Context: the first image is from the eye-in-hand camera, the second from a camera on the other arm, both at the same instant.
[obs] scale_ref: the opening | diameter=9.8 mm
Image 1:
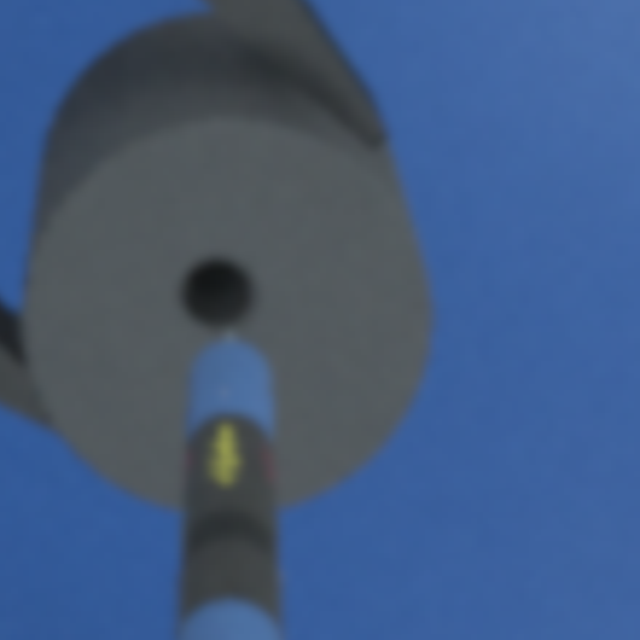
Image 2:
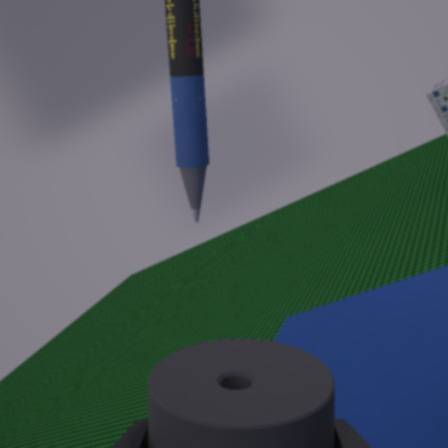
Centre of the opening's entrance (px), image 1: (216, 296)
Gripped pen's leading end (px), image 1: (230, 338)
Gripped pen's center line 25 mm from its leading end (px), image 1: (230, 407)
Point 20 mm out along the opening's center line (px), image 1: (220, 355)
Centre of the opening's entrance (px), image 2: (235, 380)
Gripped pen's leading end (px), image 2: (196, 222)
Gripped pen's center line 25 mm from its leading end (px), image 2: (190, 133)
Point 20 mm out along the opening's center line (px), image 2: (236, 315)
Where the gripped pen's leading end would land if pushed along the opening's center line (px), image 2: (196, 397)
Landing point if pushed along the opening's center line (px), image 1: (219, 191)
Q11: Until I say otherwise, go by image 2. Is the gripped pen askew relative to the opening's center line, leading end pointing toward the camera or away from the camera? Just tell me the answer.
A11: Away
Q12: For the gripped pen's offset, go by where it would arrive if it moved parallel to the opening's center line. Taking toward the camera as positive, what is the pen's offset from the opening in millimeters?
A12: 9.5 mm
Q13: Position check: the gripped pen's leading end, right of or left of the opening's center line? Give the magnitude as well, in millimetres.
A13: 11.4 mm left
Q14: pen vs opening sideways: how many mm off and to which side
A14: 11.4 mm, left
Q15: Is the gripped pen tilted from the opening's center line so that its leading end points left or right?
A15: Right
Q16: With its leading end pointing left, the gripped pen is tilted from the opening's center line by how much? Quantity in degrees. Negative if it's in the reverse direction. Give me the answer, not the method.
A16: -3
